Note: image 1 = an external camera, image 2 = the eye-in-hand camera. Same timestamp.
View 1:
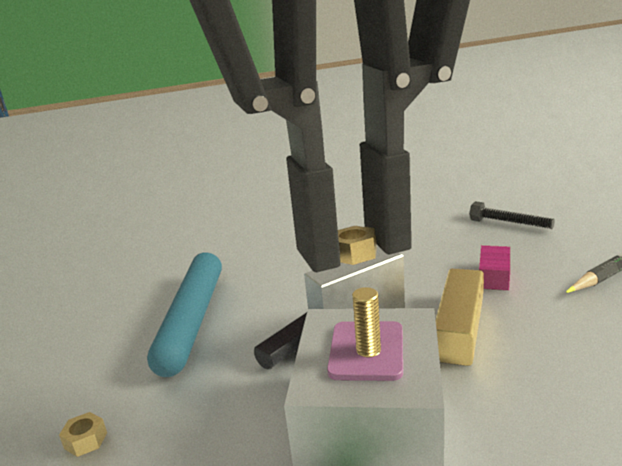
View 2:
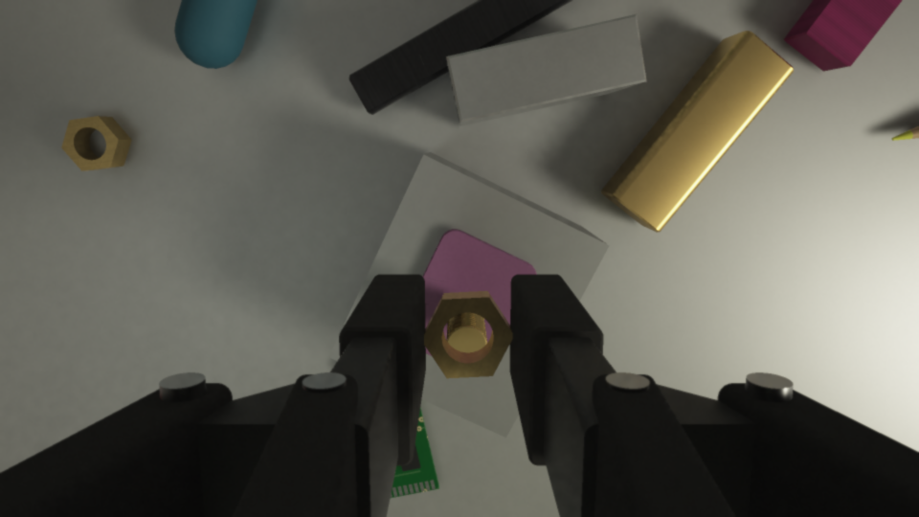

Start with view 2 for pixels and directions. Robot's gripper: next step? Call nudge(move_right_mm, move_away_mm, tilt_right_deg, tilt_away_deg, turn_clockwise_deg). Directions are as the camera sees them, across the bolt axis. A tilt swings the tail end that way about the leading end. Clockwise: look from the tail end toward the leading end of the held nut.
nudge(-0.4, 8.1, 1, 5, 0)
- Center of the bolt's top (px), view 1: (365, 293)
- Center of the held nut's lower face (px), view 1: (355, 255)
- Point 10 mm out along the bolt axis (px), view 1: (363, 270)
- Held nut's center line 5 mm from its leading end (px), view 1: (353, 242)
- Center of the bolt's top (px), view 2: (466, 346)
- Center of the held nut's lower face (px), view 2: (467, 329)
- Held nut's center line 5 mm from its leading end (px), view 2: (467, 334)
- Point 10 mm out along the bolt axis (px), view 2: (467, 361)
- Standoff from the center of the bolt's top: 12.5 mm
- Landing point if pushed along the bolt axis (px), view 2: (467, 312)
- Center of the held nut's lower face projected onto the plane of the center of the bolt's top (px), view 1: (357, 283)
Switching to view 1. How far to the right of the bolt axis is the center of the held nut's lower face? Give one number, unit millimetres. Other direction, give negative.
-2.8
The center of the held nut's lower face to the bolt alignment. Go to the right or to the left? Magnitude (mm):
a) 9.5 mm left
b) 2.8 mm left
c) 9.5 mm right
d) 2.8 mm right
d
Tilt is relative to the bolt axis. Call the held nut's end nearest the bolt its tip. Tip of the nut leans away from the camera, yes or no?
No
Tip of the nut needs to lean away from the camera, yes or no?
Yes
